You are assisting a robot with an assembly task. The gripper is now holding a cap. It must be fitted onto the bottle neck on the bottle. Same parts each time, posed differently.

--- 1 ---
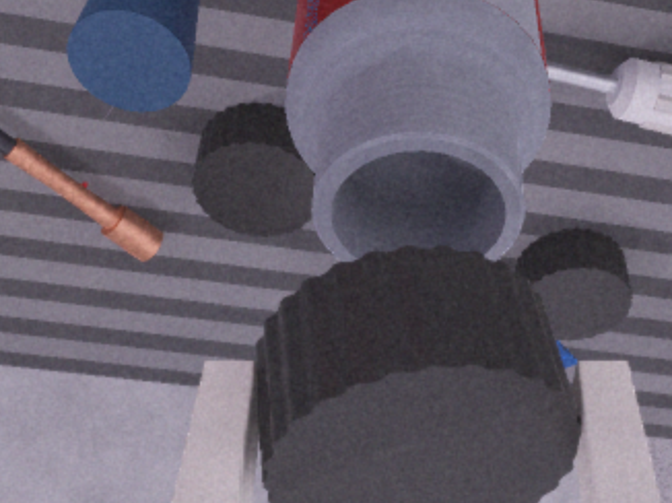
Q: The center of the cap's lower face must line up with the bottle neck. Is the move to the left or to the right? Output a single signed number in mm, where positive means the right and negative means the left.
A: 2.1
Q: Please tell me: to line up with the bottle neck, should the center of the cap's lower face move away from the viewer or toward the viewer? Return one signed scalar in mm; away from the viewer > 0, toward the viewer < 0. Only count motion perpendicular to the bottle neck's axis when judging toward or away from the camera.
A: 3.2
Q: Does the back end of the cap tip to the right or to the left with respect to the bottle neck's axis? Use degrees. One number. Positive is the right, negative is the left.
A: 9
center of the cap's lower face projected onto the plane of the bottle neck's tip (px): [405, 202]
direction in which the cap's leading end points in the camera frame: [-0.15, -0.75, 0.64]
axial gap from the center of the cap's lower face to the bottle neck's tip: 28.7 mm

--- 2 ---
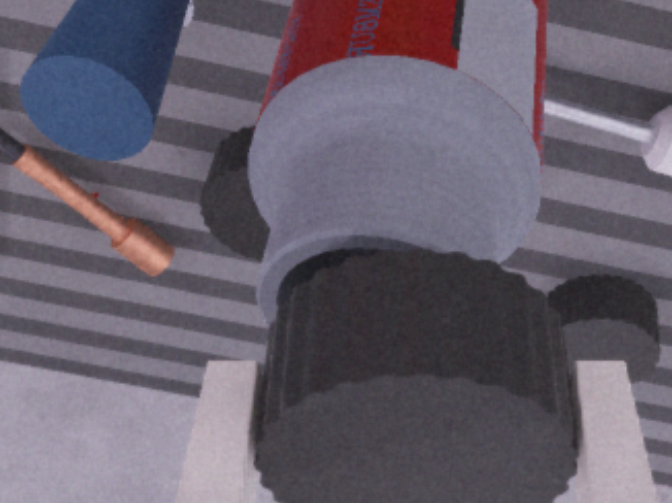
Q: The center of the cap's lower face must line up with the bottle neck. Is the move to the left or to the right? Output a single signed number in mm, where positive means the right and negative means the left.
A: -6.5
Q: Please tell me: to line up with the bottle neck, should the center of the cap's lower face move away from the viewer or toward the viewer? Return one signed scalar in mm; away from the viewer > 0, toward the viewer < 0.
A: 1.2
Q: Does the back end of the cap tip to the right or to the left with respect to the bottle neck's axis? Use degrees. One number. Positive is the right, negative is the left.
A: 6
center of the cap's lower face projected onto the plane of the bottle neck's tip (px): [420, 316]
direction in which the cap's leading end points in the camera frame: [0.00, -0.78, 0.62]
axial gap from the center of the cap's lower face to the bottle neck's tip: 5.9 mm

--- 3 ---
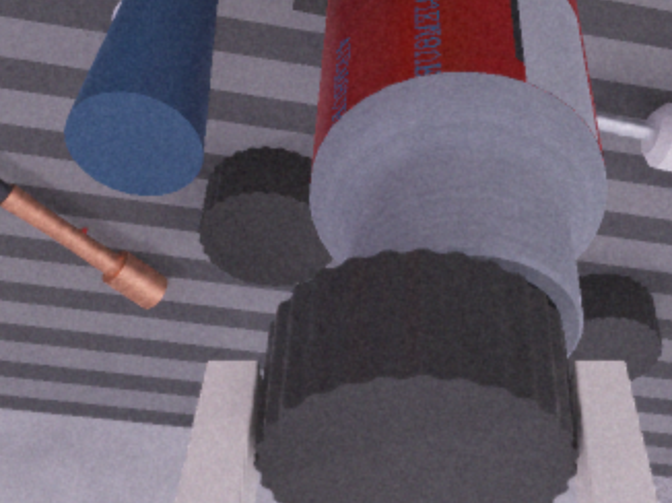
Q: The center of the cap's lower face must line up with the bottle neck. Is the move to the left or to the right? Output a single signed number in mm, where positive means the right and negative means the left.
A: 6.3
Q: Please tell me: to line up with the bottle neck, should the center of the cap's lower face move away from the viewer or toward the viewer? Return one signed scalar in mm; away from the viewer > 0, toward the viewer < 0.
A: 1.1
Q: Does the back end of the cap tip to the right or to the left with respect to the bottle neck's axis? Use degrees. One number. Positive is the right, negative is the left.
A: 0
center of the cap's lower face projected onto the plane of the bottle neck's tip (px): [416, 329]
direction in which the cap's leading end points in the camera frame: [0.00, -0.79, 0.62]
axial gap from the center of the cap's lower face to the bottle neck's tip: 3.4 mm

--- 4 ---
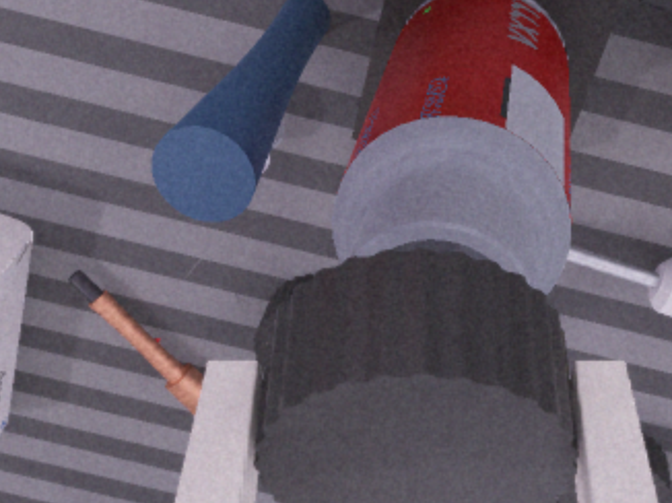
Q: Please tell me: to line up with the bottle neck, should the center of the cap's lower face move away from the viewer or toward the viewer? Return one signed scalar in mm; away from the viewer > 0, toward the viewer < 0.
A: 14.5
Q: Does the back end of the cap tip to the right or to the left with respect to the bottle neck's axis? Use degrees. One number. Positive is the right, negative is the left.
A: 9
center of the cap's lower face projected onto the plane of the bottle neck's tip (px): [439, 234]
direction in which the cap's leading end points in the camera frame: [0.00, -0.78, 0.62]
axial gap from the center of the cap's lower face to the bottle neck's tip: 31.0 mm

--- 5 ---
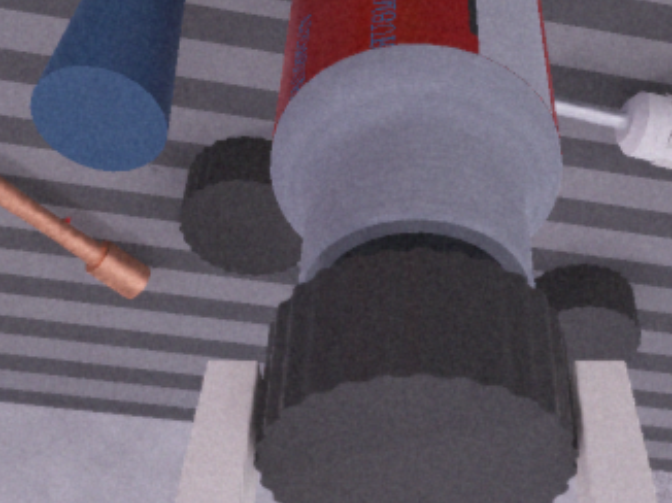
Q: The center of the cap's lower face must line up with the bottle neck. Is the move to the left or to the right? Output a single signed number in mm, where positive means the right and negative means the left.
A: 0.0
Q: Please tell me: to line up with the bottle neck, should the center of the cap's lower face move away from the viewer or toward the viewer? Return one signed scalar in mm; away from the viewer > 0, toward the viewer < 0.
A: 0.0
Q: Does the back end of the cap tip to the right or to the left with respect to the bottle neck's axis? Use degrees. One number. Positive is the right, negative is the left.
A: 0
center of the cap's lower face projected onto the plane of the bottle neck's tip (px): [416, 300]
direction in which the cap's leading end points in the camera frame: [0.00, -0.78, 0.62]
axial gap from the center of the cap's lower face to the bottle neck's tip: 8.7 mm

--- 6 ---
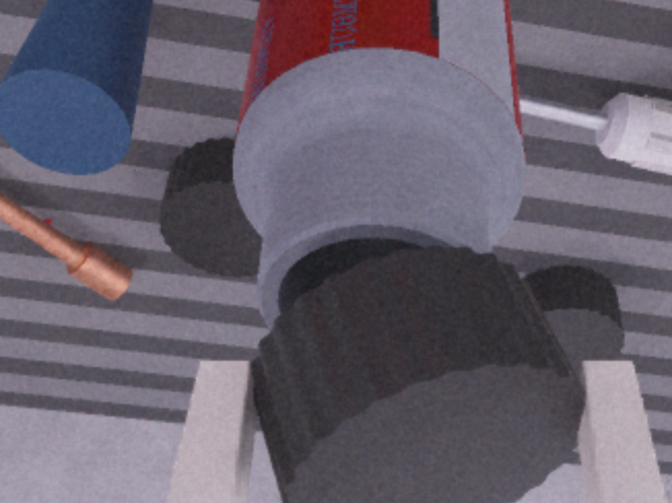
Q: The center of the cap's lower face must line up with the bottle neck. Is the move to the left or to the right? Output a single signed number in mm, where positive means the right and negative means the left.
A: -2.9
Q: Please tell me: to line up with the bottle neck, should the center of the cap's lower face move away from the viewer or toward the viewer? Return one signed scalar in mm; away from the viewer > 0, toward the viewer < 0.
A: 0.2
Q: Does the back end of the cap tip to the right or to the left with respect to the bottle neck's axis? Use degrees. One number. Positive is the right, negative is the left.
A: 19
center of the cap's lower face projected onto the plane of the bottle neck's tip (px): [396, 305]
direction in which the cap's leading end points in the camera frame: [-0.32, -0.75, 0.58]
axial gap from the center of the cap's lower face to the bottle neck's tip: 8.1 mm

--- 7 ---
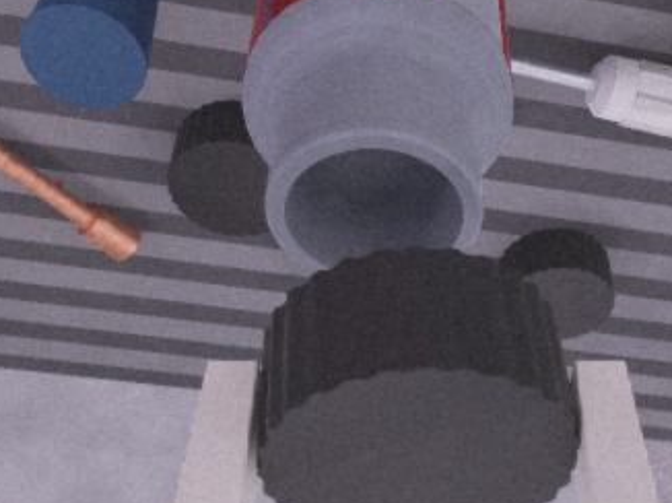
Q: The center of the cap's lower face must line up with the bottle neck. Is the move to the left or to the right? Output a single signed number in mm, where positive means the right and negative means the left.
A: -5.6
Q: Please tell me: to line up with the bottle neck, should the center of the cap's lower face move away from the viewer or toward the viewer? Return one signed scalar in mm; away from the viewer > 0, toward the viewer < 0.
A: 0.9
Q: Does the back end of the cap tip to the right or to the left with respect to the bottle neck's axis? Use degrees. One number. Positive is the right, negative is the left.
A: 4
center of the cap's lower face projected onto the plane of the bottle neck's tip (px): [411, 214]
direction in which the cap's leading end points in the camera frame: [-0.06, -0.76, 0.65]
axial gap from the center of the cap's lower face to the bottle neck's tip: 26.1 mm

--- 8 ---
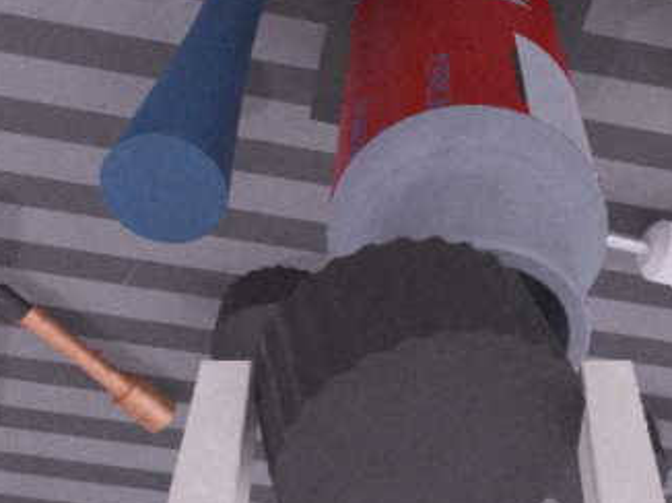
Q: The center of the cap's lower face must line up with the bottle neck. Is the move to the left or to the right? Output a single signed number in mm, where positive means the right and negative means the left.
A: 10.7
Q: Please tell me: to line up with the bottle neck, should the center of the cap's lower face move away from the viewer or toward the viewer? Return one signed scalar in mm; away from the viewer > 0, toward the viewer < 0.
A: 2.8
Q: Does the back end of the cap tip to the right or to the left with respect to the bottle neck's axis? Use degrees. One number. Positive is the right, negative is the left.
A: 15
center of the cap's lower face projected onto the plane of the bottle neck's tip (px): [398, 327]
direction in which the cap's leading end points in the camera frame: [-0.26, -0.62, 0.74]
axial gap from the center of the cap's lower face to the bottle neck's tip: 6.9 mm
